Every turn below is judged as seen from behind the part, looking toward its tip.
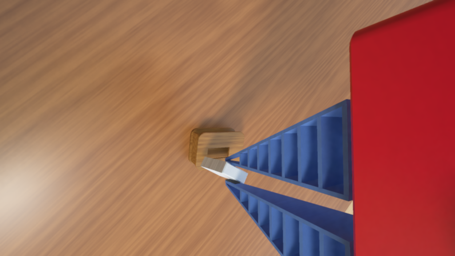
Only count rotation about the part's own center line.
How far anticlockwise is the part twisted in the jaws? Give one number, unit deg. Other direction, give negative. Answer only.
-29
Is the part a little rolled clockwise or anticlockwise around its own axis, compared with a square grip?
Clockwise
